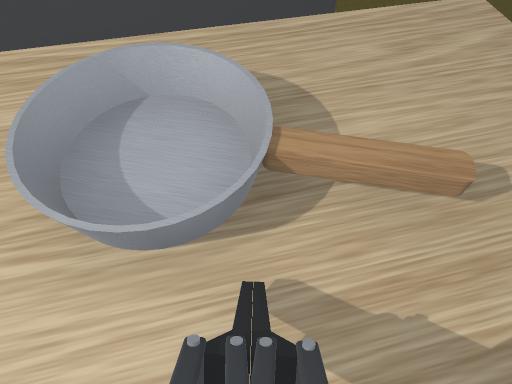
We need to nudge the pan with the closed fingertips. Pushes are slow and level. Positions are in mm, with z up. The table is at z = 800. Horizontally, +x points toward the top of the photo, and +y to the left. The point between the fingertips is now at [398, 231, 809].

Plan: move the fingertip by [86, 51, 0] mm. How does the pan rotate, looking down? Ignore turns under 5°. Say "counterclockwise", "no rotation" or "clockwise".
no rotation
